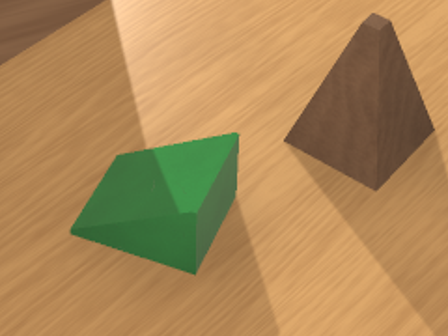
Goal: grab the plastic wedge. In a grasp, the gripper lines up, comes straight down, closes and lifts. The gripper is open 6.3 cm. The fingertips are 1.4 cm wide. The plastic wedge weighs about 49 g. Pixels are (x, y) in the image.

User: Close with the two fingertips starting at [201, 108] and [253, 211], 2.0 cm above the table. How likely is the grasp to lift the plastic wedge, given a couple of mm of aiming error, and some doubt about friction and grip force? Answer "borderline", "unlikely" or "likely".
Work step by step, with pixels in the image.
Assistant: Way in: clear.
The fingers overlap it by 1.7 cm from their tips.
They meet a corner or a slope.
That's too steep for friction to hold.
Answer: unlikely
